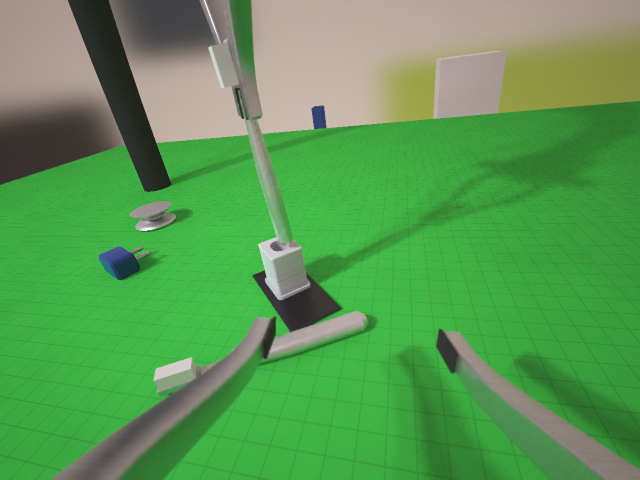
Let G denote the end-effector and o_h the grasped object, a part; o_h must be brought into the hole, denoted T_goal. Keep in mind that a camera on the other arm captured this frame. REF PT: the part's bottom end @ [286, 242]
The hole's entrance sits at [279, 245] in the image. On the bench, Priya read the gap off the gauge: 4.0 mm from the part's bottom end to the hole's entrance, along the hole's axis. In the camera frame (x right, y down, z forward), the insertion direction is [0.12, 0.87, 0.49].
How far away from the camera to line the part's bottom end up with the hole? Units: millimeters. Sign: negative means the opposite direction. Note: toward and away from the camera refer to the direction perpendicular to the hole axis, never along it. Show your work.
Bottom at [286, 242], hole at [279, 245]
Gap along the axis ≈ 4.0 mm
Pushed straight in, it lands at [287, 246]
Its miss has a component of 2.9 px towards the camera
Scale that way ≈ 0.6 px/mm
Offset = 2.9 / 0.6 = 4.8 mm
So: 4.8

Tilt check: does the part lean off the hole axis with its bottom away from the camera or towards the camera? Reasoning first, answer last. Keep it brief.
If it were straight, the part would be seen about 62° from end-on
It's seen about 60° from end-on
Its upper end leans 62 - 60 = 2° towards the camera, so its bottom points away from the camera
So: Away

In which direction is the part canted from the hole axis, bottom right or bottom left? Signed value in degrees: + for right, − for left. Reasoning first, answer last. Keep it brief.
Bottom at [286, 242]
50 mm back along its center line: [269, 183]
If it were straight, that would be at [274, 182]
The difference has a component of 4.9 px left
At about 1.41 px/mm, that's 4.9 / 1.41 = 3.5 mm
Its upper end leans asin(3.5 / 50) = 4° that way, so its bottom points right
So: 4

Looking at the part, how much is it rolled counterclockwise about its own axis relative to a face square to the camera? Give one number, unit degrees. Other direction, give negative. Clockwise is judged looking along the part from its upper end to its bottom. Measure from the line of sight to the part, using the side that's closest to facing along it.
15
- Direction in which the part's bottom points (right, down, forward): [0.18, 0.84, 0.52]
